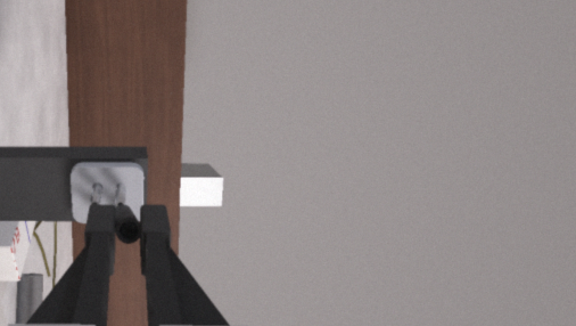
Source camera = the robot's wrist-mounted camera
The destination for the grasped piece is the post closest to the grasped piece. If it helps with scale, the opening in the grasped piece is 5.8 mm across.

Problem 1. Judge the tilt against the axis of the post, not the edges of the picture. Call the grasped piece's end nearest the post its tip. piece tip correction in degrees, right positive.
2

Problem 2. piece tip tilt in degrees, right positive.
-2

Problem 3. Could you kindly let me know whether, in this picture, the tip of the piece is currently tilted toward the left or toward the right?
The tip is tilted toward the left.

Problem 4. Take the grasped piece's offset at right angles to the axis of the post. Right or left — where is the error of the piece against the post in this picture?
Right

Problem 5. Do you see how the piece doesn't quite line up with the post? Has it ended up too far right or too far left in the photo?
It's ended up too far right.

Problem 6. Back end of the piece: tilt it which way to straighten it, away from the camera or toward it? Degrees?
Away from the camera, 24°
